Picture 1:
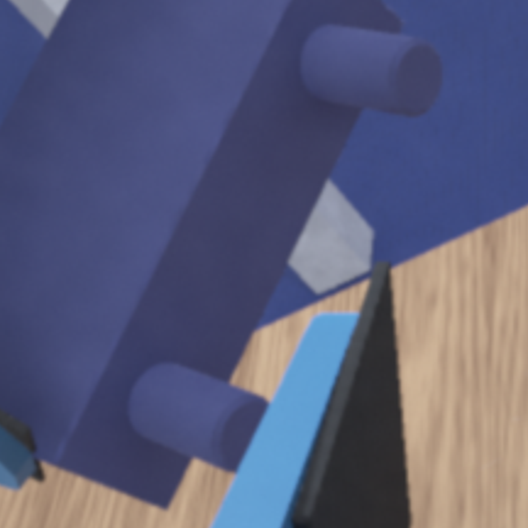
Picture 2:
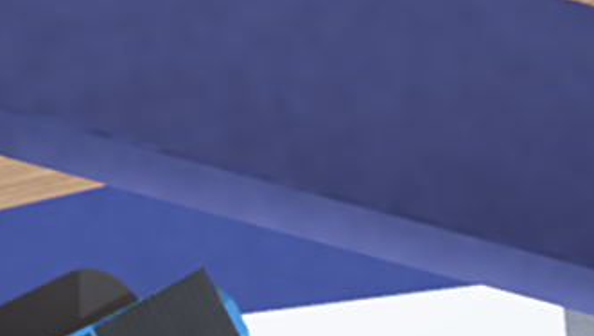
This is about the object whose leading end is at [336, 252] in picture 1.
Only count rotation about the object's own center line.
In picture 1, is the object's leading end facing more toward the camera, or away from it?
Toward
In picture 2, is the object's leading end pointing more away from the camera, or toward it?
Away
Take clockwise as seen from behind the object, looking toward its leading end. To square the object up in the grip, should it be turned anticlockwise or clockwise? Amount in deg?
Anticlockwise, 15 deg
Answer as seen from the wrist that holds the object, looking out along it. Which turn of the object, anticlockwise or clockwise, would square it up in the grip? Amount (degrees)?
Anticlockwise, 15 deg
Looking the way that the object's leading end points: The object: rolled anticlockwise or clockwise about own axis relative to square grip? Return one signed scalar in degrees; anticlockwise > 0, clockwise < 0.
-15
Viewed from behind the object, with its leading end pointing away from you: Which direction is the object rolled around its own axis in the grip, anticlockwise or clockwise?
Clockwise
